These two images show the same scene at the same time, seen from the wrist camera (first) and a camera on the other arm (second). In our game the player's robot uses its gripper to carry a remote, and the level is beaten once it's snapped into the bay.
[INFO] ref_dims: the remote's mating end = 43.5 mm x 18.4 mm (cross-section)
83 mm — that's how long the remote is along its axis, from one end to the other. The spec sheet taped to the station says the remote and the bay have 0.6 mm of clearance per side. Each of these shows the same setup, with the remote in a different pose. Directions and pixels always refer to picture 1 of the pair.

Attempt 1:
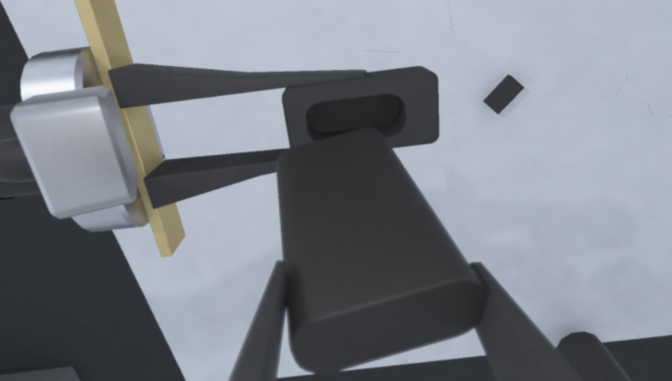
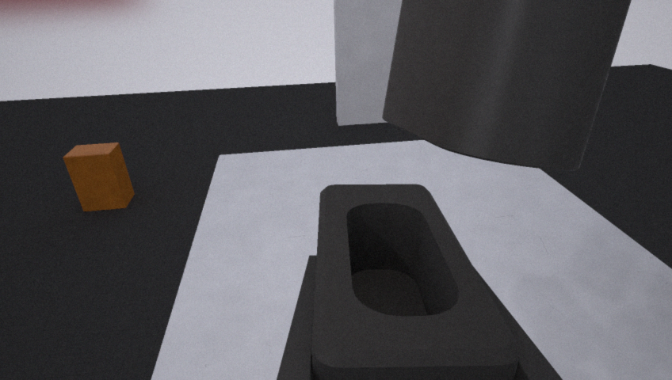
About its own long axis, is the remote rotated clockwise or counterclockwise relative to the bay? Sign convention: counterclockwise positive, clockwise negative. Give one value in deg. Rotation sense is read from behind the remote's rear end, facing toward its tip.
6
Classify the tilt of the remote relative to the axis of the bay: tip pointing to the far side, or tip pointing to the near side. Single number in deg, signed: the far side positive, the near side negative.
-9
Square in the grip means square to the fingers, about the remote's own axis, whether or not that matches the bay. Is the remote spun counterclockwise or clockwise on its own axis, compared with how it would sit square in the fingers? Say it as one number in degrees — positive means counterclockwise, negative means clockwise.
14

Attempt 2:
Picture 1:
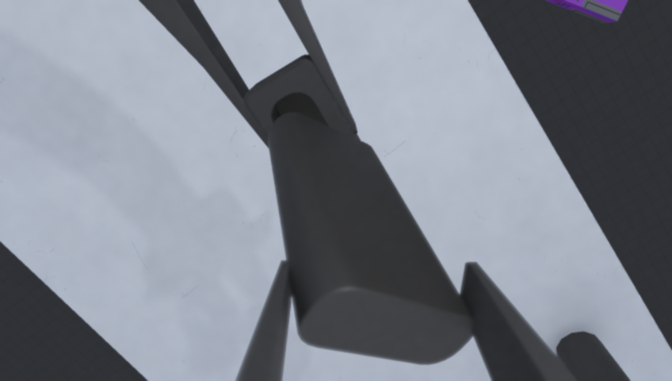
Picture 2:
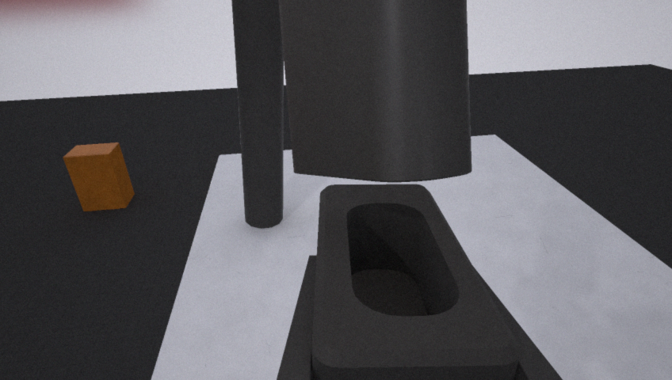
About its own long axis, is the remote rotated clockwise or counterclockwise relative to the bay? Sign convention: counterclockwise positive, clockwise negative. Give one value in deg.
31
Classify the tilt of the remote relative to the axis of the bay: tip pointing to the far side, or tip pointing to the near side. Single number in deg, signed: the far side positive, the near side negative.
-10
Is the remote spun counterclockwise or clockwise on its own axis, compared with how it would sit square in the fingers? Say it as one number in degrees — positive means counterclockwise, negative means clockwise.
-29

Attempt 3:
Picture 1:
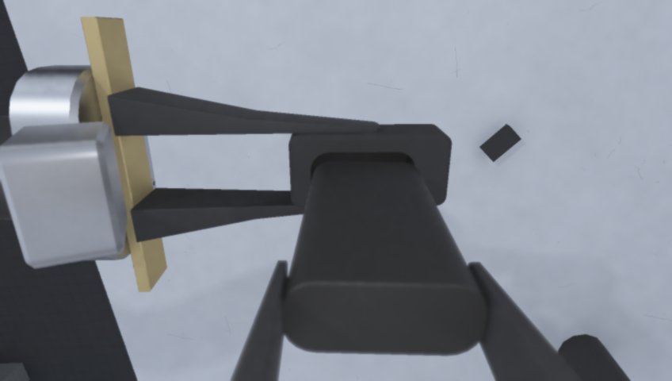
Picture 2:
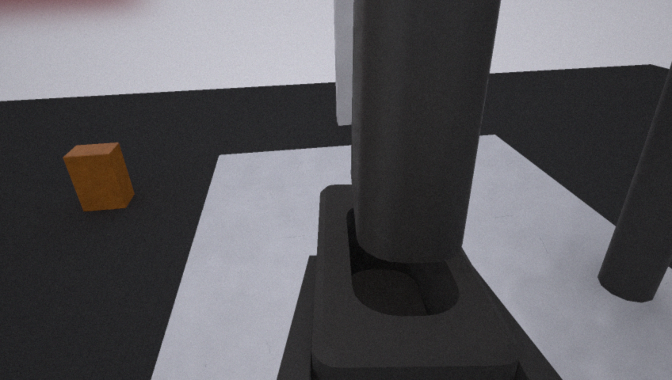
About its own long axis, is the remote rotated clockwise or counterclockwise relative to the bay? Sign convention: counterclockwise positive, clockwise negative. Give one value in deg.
-1
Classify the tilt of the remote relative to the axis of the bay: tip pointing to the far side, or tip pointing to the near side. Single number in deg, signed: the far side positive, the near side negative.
1
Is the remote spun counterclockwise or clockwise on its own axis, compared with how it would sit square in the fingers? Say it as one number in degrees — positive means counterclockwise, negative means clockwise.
1

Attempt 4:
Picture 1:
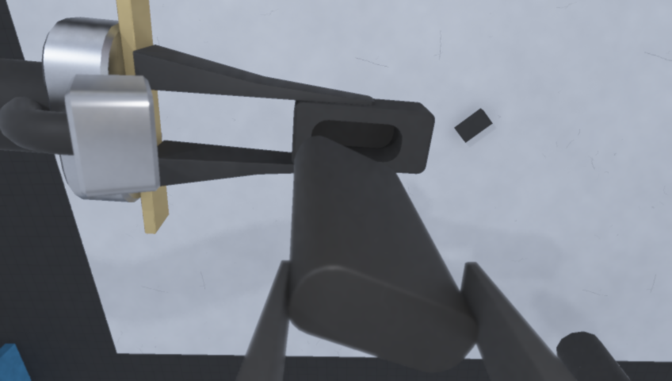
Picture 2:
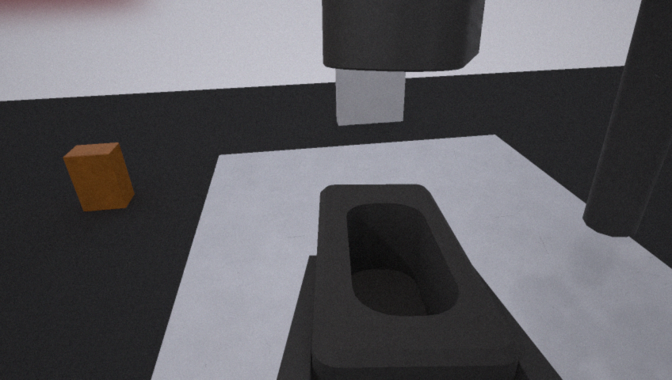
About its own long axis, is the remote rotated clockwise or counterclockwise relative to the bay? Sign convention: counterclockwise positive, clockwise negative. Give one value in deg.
-22
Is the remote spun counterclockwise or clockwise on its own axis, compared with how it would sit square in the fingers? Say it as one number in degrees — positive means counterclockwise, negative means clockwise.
-26

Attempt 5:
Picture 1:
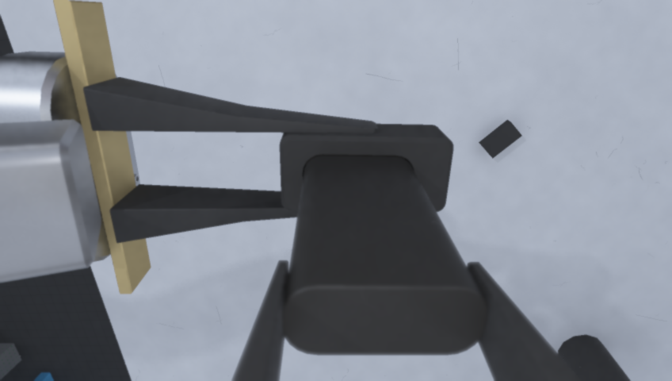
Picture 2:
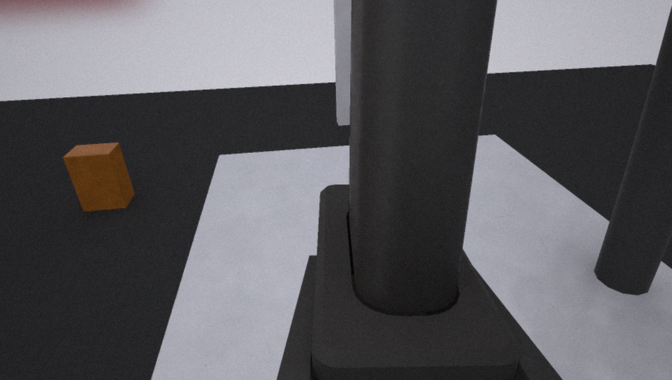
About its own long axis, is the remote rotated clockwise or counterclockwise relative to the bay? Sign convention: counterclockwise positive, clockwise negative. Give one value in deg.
0
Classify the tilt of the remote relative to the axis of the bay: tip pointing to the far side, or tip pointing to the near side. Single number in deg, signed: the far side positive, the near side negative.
0
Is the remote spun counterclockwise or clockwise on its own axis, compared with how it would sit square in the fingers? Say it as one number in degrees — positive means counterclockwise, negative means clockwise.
0

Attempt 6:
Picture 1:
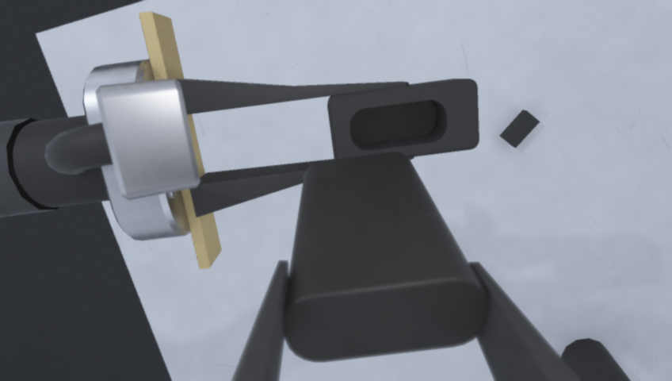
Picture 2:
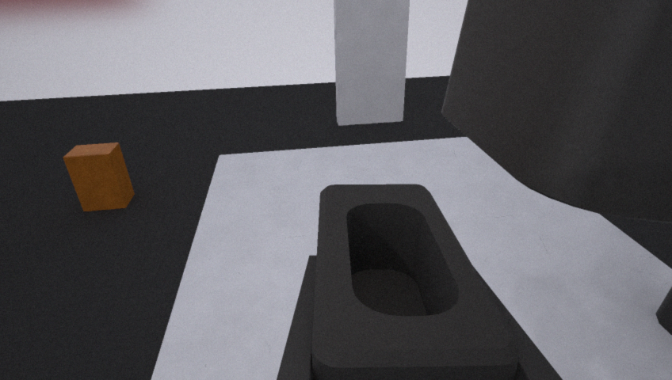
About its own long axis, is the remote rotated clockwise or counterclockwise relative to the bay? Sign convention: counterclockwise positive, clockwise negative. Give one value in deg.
0
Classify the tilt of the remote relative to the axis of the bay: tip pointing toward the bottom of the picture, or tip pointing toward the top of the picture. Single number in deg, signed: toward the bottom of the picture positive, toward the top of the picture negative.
-8
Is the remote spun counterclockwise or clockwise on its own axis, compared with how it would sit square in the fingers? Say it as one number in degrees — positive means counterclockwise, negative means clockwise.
9
